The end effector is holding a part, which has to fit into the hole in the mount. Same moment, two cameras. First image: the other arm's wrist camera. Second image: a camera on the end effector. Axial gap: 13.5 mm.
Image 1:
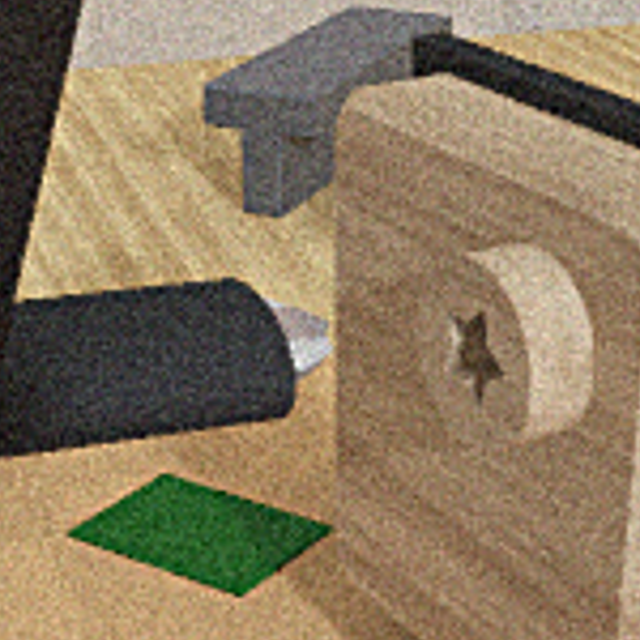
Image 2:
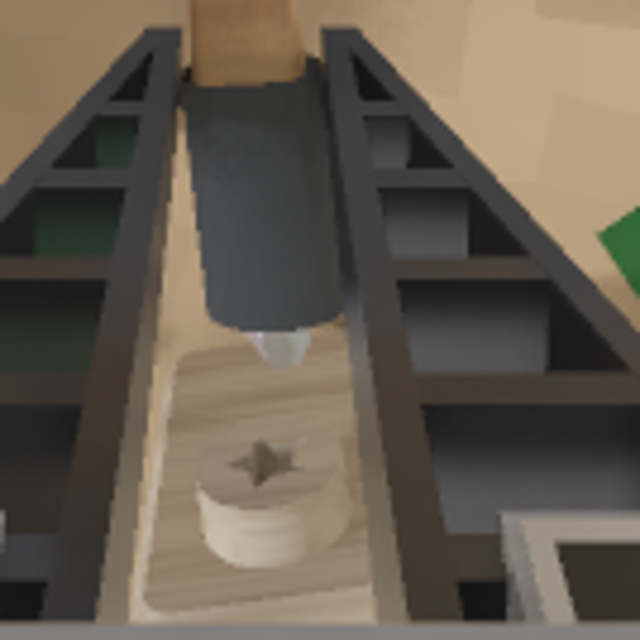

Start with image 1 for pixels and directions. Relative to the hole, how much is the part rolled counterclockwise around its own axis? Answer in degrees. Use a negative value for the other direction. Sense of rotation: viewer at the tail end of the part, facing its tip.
-7
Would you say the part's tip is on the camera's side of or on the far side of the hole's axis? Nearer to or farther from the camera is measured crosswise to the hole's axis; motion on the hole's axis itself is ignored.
Far side
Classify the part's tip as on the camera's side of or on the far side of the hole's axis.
Far side
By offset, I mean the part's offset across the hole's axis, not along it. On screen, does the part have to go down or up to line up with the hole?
Down
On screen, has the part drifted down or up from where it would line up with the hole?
Up
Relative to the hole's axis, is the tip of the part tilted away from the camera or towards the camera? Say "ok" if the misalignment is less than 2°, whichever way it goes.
ok
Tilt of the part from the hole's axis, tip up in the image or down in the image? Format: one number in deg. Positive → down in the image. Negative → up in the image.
5
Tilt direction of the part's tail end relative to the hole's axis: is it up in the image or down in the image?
Up
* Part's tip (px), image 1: (321, 339)
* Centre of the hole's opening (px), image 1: (471, 355)
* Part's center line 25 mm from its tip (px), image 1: (51, 373)
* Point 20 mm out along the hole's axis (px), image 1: (279, 403)
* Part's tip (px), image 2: (284, 360)
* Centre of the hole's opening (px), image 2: (268, 460)
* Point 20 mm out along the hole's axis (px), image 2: (244, 298)
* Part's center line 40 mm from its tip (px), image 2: (245, 35)
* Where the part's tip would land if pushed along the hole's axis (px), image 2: (300, 471)
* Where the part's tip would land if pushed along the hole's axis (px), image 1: (448, 309)
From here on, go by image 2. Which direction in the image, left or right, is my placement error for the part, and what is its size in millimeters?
Right, 4 mm
